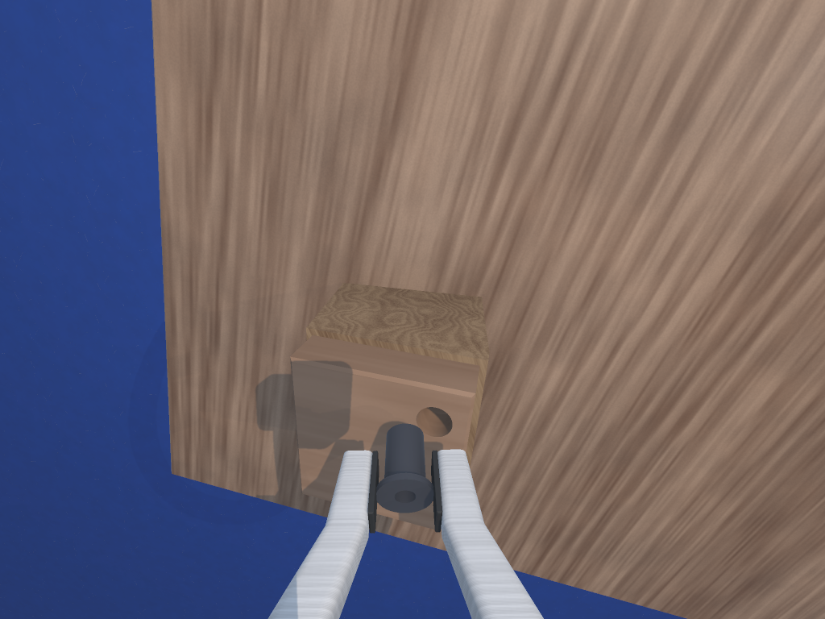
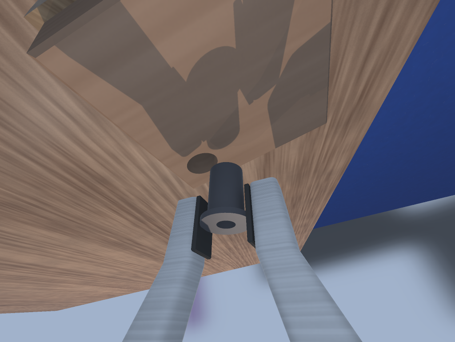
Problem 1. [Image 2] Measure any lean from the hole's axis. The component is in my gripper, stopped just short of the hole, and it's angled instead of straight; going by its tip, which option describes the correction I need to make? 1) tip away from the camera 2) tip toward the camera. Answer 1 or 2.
2

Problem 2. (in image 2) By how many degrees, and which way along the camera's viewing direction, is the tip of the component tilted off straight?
4° away from the camera

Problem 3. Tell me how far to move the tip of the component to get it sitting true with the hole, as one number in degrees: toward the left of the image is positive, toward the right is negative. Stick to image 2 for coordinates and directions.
17°

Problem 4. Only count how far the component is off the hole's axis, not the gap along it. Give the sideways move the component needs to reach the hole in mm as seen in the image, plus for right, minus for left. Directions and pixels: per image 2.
-8.1 mm

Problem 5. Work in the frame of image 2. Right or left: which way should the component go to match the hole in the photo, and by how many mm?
Left, 8.1 mm

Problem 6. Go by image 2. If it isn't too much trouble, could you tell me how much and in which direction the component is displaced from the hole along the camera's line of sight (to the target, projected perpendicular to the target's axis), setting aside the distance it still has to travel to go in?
2.2 mm toward the camera

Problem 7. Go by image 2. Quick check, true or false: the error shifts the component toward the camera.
True

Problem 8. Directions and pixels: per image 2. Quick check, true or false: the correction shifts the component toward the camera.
False
